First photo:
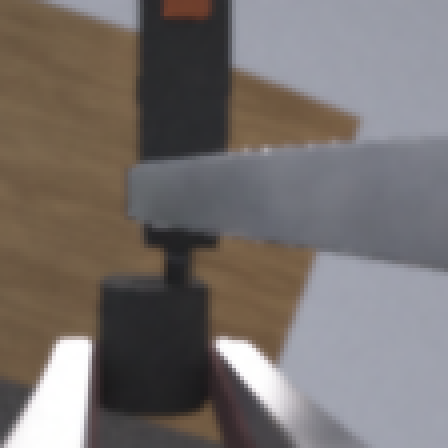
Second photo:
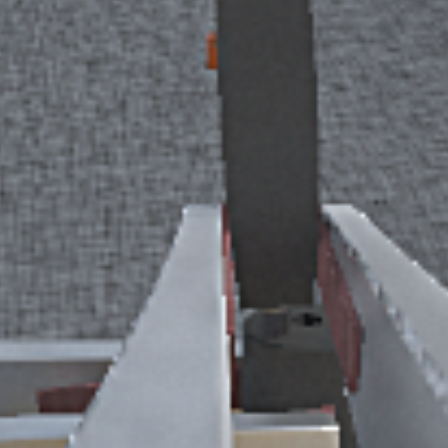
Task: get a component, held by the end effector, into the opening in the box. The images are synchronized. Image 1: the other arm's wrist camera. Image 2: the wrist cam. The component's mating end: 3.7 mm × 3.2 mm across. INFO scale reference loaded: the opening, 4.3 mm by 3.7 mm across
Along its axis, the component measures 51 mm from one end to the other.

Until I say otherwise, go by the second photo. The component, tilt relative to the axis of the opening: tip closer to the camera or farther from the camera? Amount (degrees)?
1 degree farther

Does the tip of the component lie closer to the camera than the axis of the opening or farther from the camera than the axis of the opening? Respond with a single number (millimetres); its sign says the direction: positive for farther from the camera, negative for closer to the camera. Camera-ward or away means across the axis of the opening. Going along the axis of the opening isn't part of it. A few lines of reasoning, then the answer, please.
The second photo: tip at [276, 331], opening at [306, 319]
The first photo: tip at [178, 285], opening at [146, 282]
Let g be the gap along the axis, d the offset away from the second photo's camera, and s the offset to the right in the second photo
s ≈ -3.8 mm
In the second photo it looks -1.5 mm out along the axis: 0.92 g + 0.39 d + 0.01 s = -1.5
In the first photo it looks 4.0 mm across the axis (right is positive): -1.0 d + 0.04 s = 4.0
Solving: g = 0.2 mm, d = -4.2 mm
Answer: -4.2

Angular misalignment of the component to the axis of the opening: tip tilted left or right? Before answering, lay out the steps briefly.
Tip at [276, 331]
30 mm back along its center line: [265, 88]
If it were straight, that would be at [274, 88]
The difference has a component of 9.1 px left
At about 8.81 px/mm, that's 9.1 / 8.81 = 1.0 mm
Its back end leans asin(1.0 / 30) = 2° that way, so its tip points right
Answer: right

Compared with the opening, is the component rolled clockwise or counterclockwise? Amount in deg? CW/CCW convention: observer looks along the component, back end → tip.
Hard to tell from this view: somewhere between 5 degrees clockwise and 30 degrees counterclockwise. I'd look again from closer, or from another side.

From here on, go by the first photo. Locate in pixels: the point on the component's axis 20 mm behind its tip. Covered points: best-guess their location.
[181, 126]

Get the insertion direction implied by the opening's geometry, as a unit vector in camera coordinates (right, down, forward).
[0.00, 0.98, 0.21]

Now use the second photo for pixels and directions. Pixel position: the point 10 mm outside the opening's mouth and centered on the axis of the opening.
[307, 244]

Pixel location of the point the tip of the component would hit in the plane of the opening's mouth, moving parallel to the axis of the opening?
[276, 332]

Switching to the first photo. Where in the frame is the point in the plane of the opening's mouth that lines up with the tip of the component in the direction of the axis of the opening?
[178, 286]
